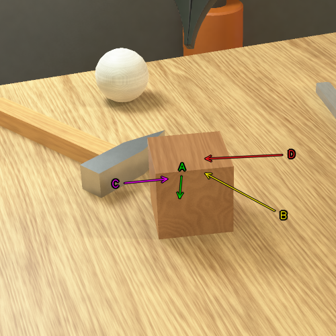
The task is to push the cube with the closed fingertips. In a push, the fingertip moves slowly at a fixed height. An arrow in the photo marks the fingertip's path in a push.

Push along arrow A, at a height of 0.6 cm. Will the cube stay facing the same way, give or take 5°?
No.

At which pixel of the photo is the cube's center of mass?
(189, 184)

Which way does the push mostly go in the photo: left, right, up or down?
down
